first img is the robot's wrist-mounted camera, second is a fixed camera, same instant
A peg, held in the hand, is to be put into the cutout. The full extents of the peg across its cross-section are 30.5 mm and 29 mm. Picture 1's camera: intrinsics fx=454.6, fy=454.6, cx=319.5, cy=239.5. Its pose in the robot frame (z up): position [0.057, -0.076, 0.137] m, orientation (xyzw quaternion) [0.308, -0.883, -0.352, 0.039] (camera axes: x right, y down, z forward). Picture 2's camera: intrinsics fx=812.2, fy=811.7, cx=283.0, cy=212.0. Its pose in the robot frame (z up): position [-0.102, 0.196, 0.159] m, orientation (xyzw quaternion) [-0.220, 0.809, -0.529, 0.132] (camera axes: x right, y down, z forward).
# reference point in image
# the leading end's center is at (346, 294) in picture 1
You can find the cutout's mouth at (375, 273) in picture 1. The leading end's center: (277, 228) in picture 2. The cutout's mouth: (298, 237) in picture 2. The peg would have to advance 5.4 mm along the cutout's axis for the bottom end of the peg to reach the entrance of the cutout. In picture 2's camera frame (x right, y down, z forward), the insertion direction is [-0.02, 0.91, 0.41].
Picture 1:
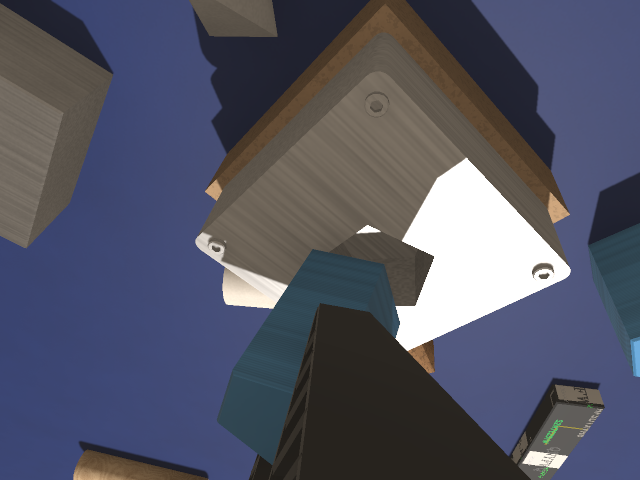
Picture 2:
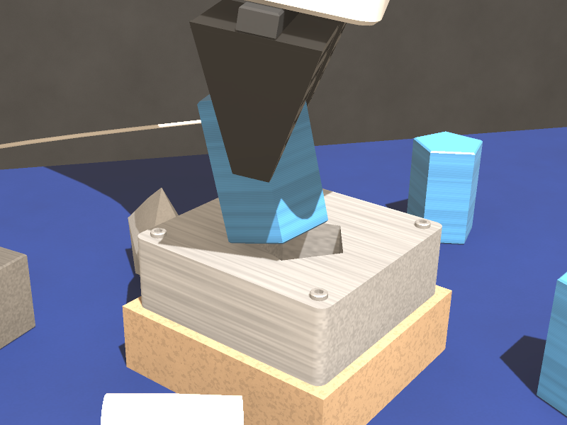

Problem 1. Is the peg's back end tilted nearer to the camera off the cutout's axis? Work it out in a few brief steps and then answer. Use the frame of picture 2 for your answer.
Leading end at (277, 228)
10 mm back along its center line: (270, 197)
If it were straight, that would be at (277, 197)
The difference has a component of 1.3 px further from the camera
At about 1.3 px/mm, that's 1.3 / 1.3 = 1.0 mm
Its back end leans asin(1.0 / 10) = 6° that way, so its leading end points nearer to the camera
=> no

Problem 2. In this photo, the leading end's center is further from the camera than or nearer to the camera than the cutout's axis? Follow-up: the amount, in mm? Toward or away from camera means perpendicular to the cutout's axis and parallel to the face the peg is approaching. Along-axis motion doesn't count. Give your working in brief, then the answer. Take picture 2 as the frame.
Picture 2: leading end at (277, 228), cutout at (298, 237)
Picture 1: leading end at (346, 294), cutout at (375, 273)
Let g be the gap along the axis, d the offset away from picture 2's camera, and s the offset to the right in picture 2
s ≈ -6.7 mm
In picture 2 it looks 2.8 mm out along the axis: 0.9 g + 0.43 d + 0.01 s = 2.8
In picture 1 it looks 6.4 mm out along the axis: 0.7 g - 0.71 d + 0.1 s = 6.4
Solving: g = 5.4 mm, d = -4.6 mm
=> 4.6 mm nearer

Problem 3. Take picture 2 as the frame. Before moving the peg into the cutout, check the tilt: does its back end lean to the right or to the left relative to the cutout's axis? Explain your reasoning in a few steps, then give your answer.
Leading end at (277, 228)
10 mm back along its center line: (270, 197)
If it were straight, that would be at (277, 197)
The difference has a component of 7.0 px to the left
At about 3.33 px/mm, that's 7.0 / 3.33 = 2.1 mm
Its back end leans asin(2.1 / 10) = 12° that way, so its leading end points to the right
=> left

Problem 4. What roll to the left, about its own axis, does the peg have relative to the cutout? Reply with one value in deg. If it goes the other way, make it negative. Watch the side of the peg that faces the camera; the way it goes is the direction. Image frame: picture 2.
-26
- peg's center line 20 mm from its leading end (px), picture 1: (321, 346)
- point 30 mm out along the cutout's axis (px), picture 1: (367, 368)
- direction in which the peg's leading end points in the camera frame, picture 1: [0.34, -0.52, 0.79]
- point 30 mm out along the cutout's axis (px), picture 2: (301, 147)
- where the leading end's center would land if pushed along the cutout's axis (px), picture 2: (277, 243)
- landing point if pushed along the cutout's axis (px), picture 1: (348, 280)
